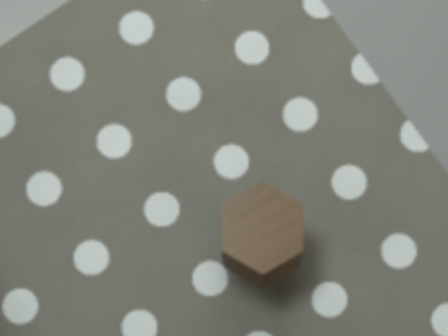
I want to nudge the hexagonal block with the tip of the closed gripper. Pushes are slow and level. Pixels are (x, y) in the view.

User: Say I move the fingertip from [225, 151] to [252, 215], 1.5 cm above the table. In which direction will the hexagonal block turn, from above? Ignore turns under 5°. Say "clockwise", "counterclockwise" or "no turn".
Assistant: no turn
